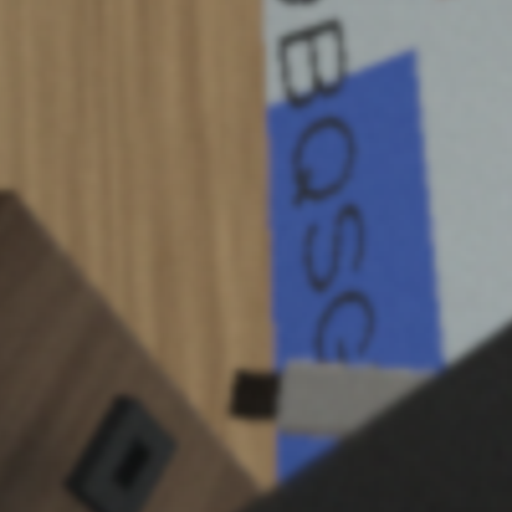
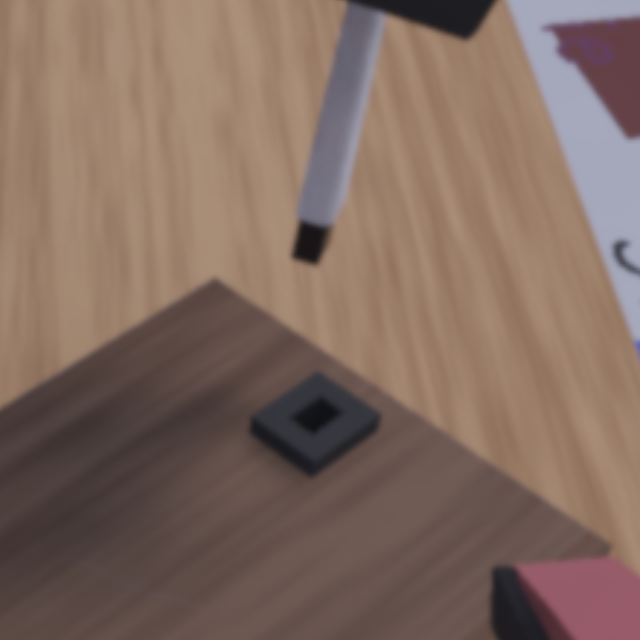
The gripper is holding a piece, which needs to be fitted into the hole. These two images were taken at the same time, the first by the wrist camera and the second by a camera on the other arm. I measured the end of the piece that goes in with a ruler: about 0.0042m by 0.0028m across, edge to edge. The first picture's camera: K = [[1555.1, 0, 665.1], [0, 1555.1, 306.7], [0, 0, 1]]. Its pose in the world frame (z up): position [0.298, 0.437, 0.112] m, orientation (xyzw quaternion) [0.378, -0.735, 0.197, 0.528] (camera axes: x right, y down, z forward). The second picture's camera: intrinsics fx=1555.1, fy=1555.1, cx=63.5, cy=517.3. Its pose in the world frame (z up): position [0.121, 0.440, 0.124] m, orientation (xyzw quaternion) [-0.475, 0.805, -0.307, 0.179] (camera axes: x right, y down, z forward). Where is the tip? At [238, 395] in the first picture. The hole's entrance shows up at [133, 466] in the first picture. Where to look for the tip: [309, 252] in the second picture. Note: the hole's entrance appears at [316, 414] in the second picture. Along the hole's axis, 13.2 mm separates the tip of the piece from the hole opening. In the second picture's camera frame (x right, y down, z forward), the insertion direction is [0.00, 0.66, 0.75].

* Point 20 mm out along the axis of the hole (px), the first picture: [315, 499]
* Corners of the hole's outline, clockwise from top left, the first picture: [136, 436], [152, 454], [129, 495], [112, 478]
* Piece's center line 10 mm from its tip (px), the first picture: [340, 400]
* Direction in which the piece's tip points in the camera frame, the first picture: [-0.95, -0.03, 0.31]
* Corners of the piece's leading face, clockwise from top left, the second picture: [302, 237], [329, 245], [317, 267], [290, 259]
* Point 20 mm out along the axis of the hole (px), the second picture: [344, 254]
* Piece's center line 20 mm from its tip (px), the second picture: [354, 61]
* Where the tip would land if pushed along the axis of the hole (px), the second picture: [294, 353]
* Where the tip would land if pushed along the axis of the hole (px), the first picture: [118, 376]
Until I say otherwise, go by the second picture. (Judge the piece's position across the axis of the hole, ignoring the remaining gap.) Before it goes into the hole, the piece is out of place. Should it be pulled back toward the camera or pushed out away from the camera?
Pulled back
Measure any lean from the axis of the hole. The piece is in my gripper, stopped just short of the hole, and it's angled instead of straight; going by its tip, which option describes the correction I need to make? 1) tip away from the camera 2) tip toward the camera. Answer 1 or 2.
1
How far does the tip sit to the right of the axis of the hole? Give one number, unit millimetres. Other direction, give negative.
-3
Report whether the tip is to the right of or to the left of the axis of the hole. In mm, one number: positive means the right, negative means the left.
-3
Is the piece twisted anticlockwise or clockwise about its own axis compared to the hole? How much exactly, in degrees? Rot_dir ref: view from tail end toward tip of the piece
Anticlockwise, 26°
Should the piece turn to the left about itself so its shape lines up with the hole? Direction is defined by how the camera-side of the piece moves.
Yes
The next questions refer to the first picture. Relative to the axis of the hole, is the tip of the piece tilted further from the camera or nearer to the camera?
Nearer
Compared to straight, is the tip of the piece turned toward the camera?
Yes
